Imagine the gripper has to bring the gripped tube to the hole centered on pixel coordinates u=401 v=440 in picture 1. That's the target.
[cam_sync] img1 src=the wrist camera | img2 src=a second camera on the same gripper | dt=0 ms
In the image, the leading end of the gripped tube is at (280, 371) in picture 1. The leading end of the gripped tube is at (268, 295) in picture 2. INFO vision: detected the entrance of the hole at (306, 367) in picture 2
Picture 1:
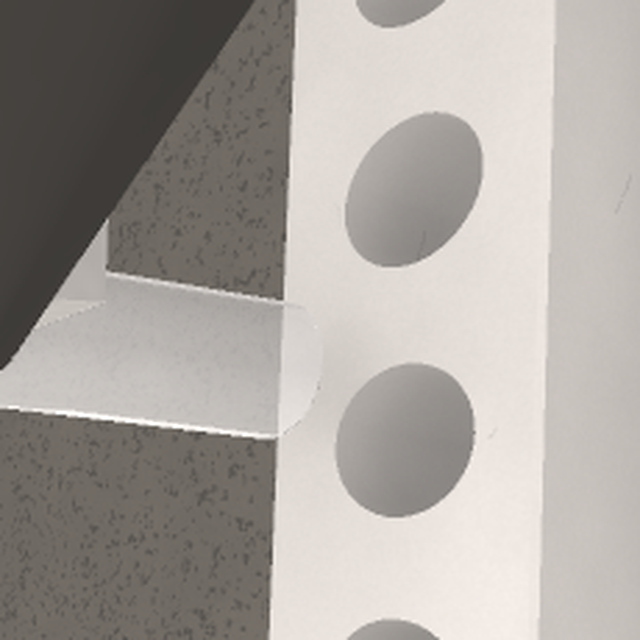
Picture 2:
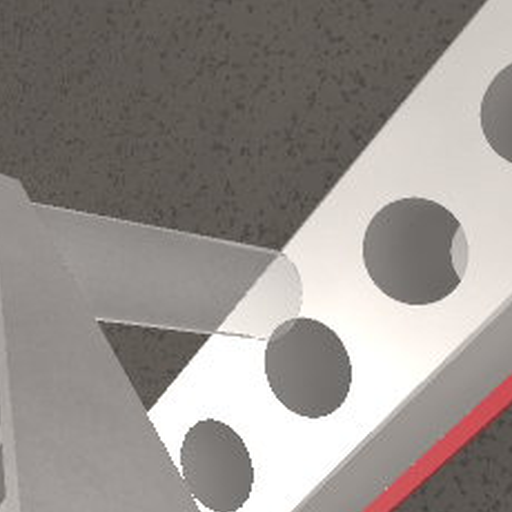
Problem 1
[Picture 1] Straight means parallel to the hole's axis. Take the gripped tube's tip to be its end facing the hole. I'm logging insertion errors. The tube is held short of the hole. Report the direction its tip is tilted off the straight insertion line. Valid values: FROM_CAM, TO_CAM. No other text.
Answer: TO_CAM
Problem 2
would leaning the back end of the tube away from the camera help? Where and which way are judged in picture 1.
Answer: no
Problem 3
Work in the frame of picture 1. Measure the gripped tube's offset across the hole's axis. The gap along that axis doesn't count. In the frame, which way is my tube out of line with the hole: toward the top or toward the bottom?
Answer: top
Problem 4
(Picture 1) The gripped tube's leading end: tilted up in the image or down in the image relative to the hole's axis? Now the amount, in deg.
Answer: 4° up
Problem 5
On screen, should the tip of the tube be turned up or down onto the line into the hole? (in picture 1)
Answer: down
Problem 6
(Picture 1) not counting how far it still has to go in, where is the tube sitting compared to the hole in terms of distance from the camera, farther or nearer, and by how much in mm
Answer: farther, 15.9 mm
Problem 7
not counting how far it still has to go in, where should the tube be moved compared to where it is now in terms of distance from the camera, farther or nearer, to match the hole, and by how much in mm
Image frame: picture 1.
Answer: nearer, 15.9 mm
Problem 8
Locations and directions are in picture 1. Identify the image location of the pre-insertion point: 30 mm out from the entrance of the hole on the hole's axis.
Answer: (259, 411)
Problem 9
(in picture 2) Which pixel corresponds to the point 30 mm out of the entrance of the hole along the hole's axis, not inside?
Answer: (226, 376)
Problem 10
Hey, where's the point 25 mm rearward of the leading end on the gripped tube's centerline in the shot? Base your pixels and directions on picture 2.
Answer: (188, 282)
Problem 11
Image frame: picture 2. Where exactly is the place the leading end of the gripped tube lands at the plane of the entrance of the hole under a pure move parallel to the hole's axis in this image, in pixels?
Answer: (296, 294)
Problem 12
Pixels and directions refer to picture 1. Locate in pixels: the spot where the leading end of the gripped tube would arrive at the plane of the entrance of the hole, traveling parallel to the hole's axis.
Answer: (328, 382)
